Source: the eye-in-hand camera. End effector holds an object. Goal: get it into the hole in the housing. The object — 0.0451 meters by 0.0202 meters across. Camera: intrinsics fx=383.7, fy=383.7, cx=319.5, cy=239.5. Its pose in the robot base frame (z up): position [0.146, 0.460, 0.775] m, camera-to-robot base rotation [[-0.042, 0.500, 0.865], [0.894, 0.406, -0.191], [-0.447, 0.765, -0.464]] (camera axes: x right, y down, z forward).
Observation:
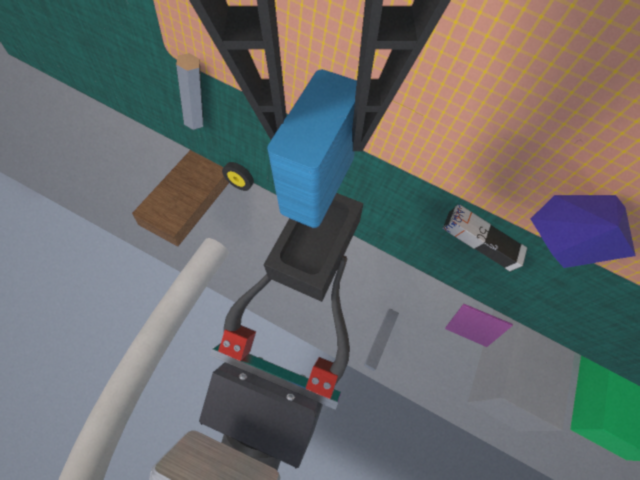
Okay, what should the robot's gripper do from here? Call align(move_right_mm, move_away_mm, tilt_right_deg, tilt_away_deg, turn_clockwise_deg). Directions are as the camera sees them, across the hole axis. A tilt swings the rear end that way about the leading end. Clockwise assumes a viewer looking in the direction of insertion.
align(-1.8, 0.7, 0, 0, 0)
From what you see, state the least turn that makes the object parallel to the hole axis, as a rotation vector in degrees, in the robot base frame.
[0, 0, 0]
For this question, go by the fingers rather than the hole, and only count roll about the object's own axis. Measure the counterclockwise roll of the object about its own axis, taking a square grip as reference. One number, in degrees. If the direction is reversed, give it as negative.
-25
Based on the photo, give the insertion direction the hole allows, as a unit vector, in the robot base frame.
[1.00, 0.00, -0.09]
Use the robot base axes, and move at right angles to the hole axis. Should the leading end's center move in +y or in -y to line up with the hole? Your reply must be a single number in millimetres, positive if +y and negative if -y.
-1.9
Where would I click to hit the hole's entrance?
(315,232)
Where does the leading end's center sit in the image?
(318,183)
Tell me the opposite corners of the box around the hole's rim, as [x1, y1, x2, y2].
[276, 191, 352, 277]
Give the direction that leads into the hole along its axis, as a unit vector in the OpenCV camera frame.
[0.00, 0.43, 0.90]
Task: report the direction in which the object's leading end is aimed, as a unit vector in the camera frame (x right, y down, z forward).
[0.00, 0.43, 0.91]
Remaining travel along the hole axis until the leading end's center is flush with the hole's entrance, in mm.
54.1 mm
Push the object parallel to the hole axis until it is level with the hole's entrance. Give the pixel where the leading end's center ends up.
(318,233)
